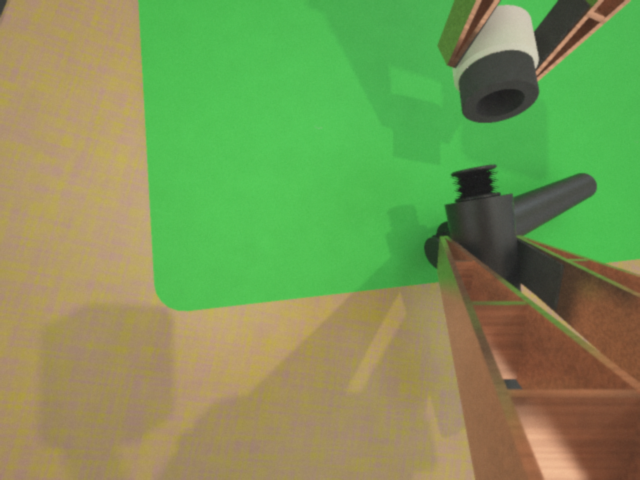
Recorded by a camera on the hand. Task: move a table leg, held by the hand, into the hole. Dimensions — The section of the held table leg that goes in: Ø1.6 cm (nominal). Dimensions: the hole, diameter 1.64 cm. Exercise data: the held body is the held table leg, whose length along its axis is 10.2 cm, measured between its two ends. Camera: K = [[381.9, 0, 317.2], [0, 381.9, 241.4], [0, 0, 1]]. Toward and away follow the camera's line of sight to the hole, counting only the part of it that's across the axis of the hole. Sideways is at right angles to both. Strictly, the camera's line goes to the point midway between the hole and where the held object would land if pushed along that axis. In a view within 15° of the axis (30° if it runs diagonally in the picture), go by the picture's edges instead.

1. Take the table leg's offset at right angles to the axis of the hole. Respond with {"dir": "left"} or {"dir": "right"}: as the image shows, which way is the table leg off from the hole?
{"dir": "left"}
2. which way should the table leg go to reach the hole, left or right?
right
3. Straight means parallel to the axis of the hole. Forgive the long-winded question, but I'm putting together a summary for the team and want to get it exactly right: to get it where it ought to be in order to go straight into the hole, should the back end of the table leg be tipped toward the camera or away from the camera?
Toward
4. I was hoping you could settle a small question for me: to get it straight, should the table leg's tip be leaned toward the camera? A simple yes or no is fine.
No
